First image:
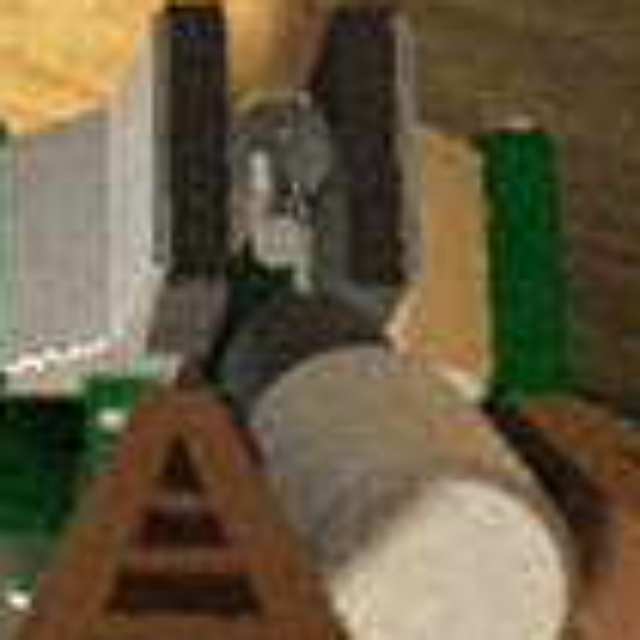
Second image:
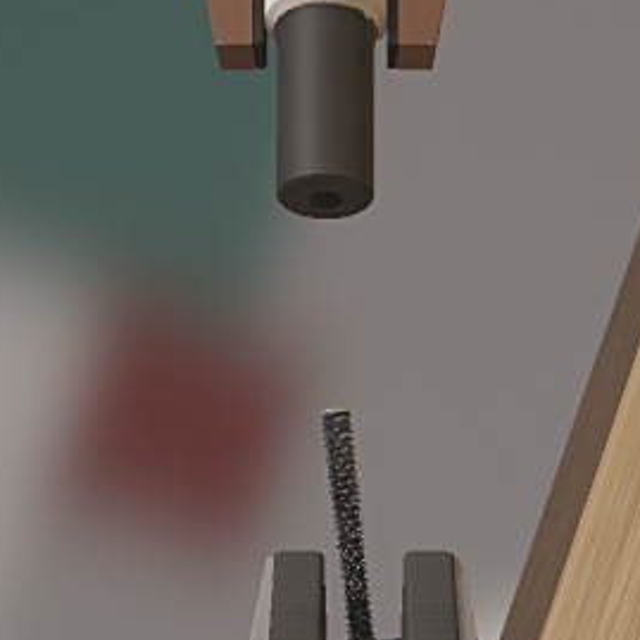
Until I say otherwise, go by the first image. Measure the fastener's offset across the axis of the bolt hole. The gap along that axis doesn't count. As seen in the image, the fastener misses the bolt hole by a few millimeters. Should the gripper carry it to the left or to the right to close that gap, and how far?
To the left, 1.2 mm
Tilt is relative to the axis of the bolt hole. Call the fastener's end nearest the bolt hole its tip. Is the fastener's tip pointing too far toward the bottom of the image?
Yes
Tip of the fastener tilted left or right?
Left
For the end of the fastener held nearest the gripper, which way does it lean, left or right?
right
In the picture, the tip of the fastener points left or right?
left
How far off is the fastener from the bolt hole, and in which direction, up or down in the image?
4.1 mm up
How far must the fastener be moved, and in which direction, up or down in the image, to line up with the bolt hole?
4.1 mm down
